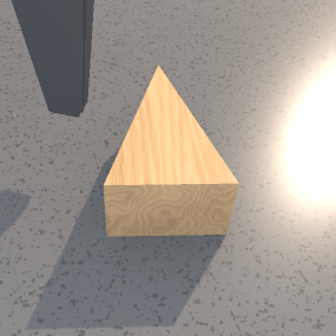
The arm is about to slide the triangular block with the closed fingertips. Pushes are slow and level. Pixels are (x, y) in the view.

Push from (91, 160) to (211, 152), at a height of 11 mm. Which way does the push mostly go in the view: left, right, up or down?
right

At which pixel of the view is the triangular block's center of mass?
(164, 163)

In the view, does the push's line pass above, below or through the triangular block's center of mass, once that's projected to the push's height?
Above it

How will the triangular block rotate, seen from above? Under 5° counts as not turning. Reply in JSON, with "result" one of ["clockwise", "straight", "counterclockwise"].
{"result": "clockwise"}
